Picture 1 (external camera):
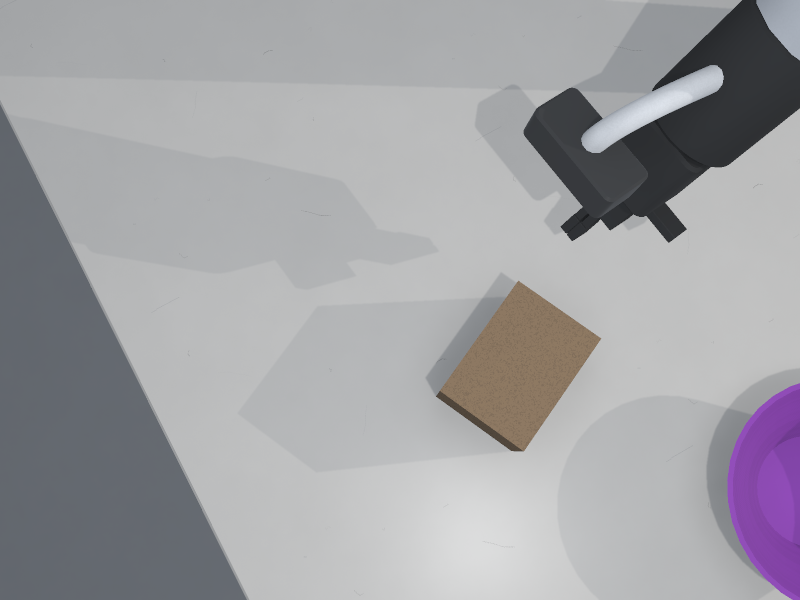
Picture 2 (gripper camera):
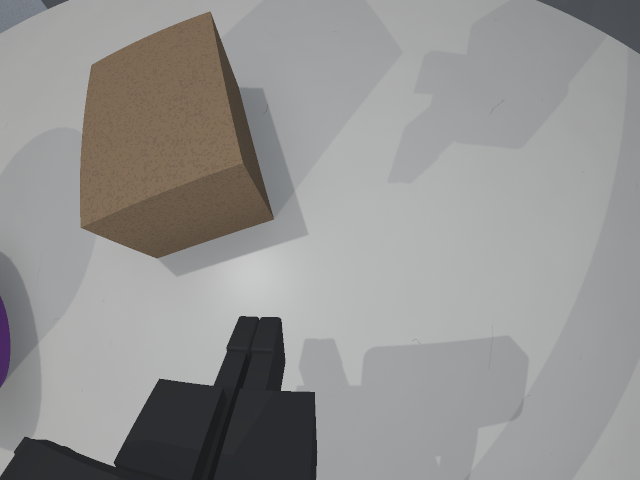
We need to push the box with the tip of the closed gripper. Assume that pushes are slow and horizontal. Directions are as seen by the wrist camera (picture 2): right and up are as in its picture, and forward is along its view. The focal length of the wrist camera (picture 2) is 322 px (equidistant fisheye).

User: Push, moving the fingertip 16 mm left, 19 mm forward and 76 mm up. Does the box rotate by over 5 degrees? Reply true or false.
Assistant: true

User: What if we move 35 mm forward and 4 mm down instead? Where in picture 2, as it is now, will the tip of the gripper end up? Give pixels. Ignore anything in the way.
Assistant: [278, 323]
